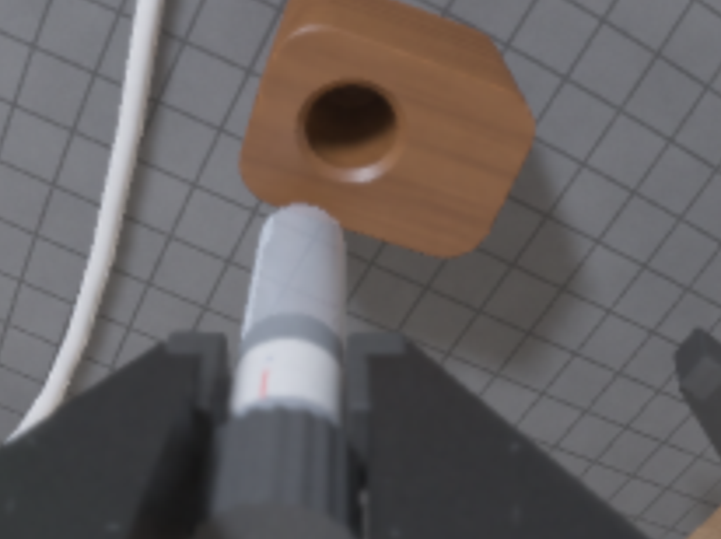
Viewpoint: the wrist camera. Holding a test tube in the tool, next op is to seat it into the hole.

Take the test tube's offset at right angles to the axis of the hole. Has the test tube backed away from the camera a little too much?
Yes
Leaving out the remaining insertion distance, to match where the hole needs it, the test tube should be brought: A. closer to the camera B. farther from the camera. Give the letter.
A
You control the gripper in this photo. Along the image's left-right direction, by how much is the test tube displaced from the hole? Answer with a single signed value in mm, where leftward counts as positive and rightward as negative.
+7.1 mm
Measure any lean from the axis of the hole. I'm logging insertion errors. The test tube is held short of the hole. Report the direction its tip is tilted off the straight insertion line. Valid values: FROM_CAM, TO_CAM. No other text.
FROM_CAM
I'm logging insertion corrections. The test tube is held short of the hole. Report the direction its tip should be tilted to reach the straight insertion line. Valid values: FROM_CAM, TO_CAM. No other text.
TO_CAM
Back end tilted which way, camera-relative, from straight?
Toward the camera.
